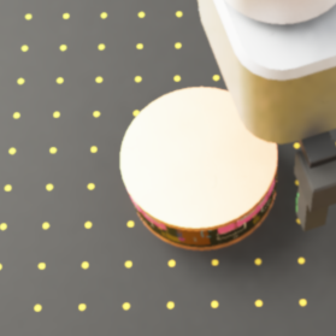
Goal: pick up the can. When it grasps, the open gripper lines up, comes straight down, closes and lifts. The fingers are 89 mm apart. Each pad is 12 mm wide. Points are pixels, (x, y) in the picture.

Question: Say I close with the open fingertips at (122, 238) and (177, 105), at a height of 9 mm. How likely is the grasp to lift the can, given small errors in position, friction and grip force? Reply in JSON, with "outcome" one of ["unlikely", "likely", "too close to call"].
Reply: {"outcome": "too close to call"}
